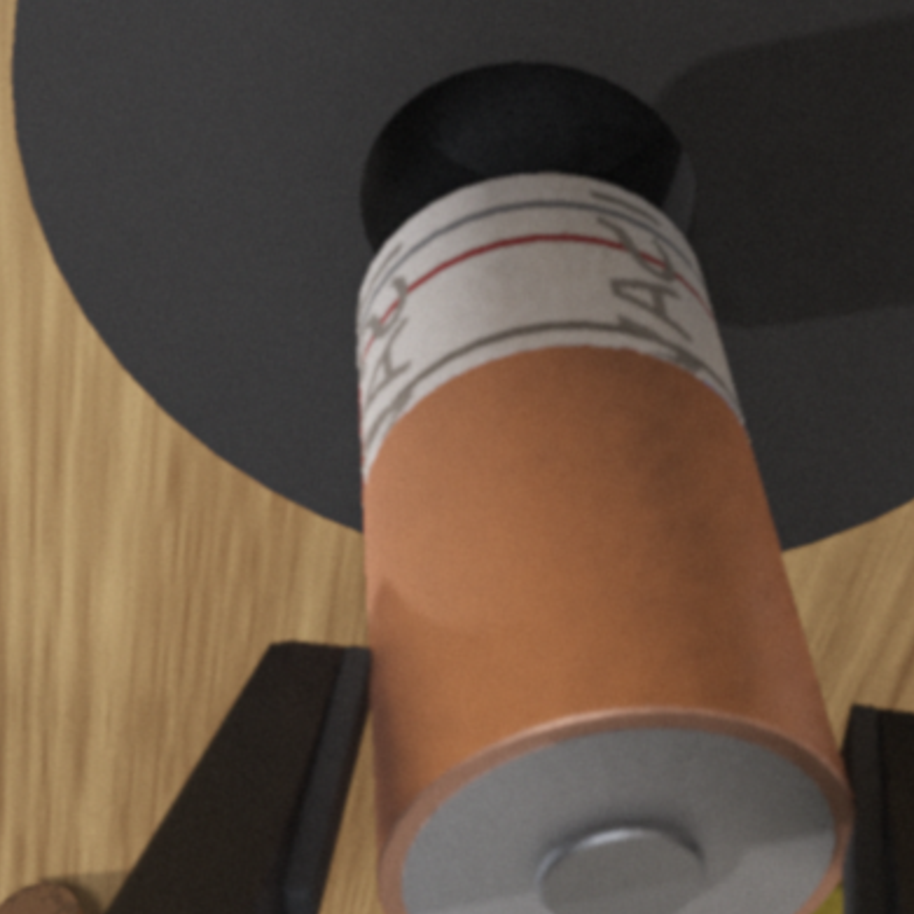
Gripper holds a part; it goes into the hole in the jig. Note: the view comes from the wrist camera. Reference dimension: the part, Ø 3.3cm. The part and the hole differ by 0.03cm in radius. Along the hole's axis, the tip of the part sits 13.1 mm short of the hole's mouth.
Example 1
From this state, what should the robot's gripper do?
Swing the part's tail end 7° to the left, pivoting on its tip. Shift the part 0.9 mm to the left and 3.4 mm toward the viewer. Then push it straight in.
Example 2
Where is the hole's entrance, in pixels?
[528, 209]
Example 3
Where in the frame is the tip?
[532, 317]
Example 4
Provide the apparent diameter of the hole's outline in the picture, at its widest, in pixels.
337
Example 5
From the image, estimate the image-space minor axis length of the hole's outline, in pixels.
278
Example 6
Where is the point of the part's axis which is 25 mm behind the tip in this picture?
[561, 500]
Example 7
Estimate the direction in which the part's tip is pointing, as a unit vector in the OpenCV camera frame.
[-0.13, -0.62, 0.78]
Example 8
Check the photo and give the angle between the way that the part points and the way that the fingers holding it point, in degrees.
13
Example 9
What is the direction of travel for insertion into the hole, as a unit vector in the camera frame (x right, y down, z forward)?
[0.00, -0.62, 0.79]
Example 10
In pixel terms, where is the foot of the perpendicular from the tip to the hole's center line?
[524, 288]
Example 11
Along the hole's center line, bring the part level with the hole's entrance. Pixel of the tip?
[536, 237]
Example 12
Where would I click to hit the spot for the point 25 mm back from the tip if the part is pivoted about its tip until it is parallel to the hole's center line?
[522, 500]
